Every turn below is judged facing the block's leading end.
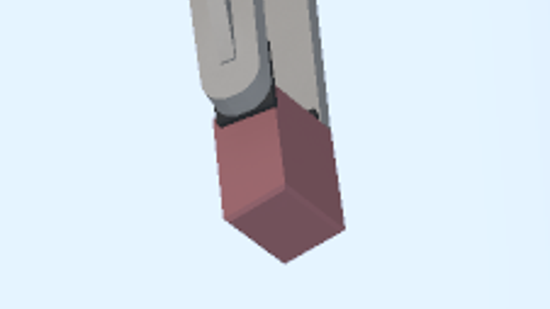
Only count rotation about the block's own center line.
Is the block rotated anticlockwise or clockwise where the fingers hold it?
Anticlockwise
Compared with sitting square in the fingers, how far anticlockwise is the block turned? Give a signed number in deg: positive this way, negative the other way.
14
